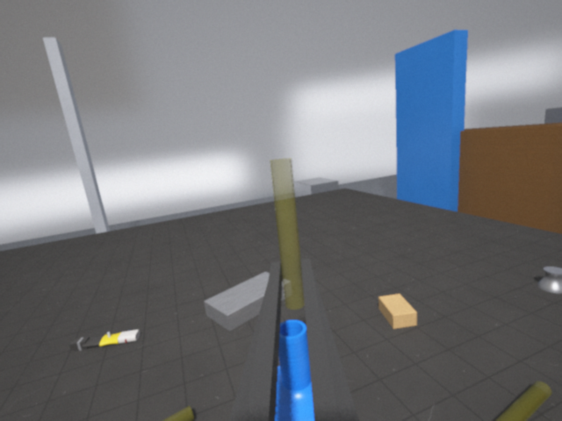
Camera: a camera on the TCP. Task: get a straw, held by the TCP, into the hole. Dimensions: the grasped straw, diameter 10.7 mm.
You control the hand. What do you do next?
Shift the straw 4 mm left and 11 mm to the near side. Then guide it straight in.
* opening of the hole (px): (290, 328)
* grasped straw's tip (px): (295, 304)
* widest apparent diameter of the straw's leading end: 20 px
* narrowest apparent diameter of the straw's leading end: 10 px
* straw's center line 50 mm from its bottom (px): (286, 215)
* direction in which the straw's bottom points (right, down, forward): [0.10, 0.97, 0.23]
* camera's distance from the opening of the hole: 16.9 cm
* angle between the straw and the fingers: 91 degrees
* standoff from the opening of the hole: 7 mm
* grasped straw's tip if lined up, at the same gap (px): (289, 317)
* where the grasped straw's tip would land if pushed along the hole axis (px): (296, 315)
